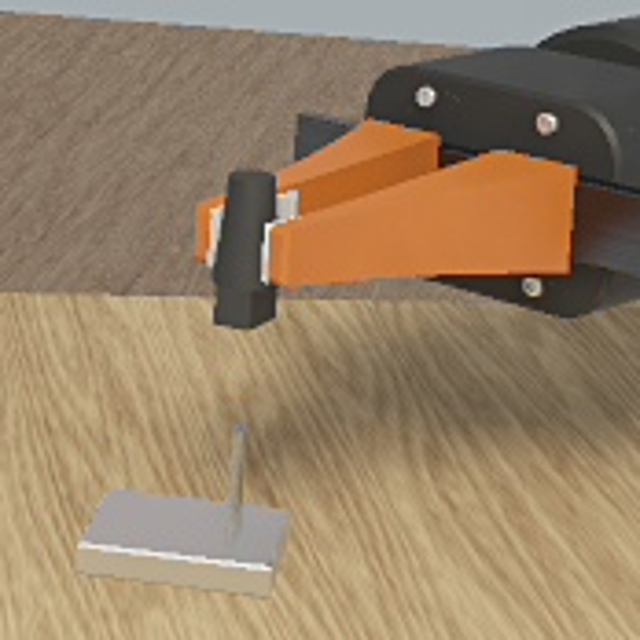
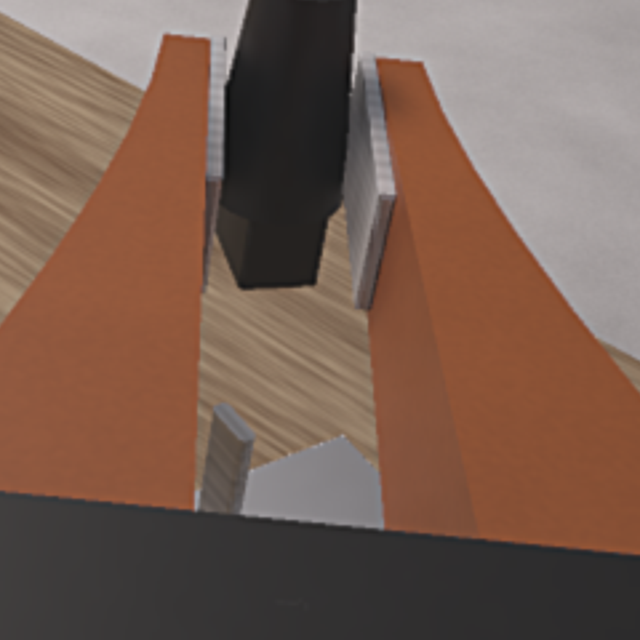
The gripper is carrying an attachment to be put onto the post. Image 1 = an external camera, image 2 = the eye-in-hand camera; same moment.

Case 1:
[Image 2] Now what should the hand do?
Twist the attachment 19.2° counterclockwise, as seen from its rear end. Then guide it straight on.
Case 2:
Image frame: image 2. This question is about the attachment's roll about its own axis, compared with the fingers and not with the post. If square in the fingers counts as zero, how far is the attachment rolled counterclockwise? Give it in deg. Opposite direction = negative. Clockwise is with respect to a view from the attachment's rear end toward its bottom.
14.9
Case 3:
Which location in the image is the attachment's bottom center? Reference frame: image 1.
x=244, y=321
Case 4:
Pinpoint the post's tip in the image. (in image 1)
x=239, y=428
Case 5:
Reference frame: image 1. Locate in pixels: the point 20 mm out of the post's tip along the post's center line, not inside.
x=244, y=342
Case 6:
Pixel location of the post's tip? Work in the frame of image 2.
x=234, y=421
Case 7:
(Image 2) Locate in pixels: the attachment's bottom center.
x=261, y=253
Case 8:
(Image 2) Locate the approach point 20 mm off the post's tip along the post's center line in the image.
x=256, y=290
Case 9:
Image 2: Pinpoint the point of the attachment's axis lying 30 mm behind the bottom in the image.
x=302, y=7
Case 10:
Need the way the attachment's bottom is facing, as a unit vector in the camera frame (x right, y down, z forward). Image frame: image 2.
[-0.10, 0.81, 0.57]
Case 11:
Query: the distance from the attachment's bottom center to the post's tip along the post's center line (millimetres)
25 mm
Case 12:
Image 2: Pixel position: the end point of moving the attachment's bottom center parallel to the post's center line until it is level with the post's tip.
x=233, y=420
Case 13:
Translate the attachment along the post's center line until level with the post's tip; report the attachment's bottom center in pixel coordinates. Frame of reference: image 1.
x=238, y=429
